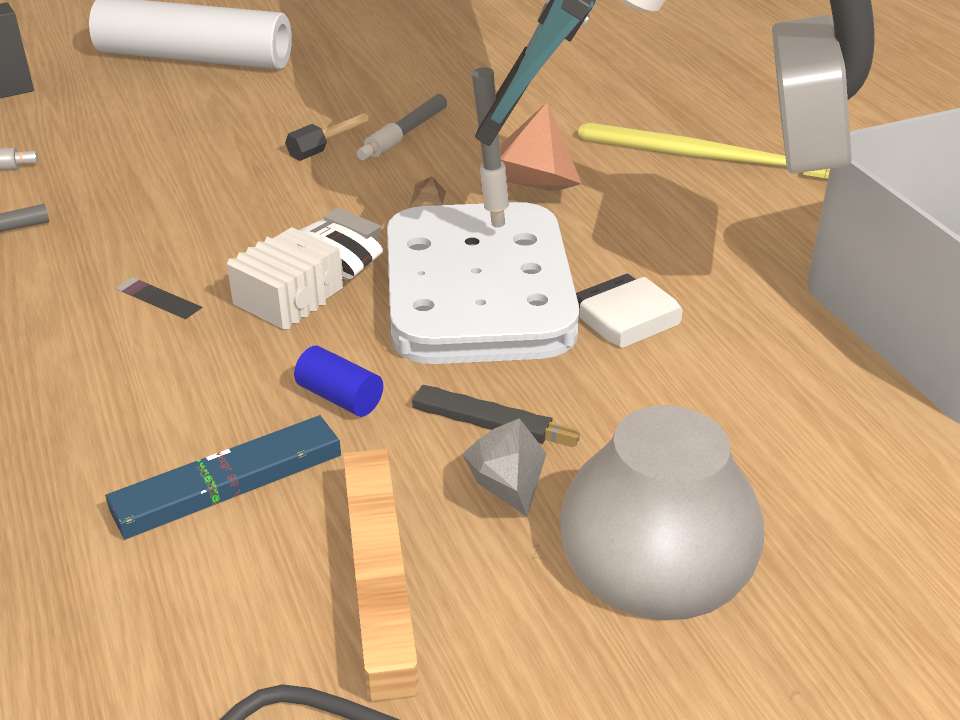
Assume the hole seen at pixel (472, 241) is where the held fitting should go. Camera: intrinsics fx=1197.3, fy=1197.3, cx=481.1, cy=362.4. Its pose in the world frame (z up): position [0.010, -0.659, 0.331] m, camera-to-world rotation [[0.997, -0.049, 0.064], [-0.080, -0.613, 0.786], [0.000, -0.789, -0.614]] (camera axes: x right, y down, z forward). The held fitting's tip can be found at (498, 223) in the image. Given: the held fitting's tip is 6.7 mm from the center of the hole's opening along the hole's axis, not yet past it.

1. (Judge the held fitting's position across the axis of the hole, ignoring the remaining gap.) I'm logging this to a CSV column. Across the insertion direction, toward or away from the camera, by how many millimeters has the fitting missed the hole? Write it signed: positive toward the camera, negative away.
-4

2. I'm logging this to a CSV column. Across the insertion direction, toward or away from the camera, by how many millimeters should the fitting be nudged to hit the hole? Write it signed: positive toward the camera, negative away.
4

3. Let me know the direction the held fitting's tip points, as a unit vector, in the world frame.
[0.10, 0.02, -0.99]

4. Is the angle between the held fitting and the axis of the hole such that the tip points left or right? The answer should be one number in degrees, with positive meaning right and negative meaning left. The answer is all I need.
6

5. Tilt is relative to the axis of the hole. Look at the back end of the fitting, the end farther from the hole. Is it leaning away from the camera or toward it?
Toward it

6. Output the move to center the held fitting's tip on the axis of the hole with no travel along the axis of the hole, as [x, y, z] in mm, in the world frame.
[-11.6, -2.7, 0.0]

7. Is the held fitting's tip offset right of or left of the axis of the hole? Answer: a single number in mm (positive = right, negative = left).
11

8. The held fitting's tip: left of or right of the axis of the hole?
Right

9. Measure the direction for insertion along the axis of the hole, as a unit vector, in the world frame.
[0.00, 0.00, -1.00]
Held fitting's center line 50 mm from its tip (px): (487, 120)
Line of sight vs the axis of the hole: 58°
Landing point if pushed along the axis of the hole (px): (498, 237)
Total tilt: 6°
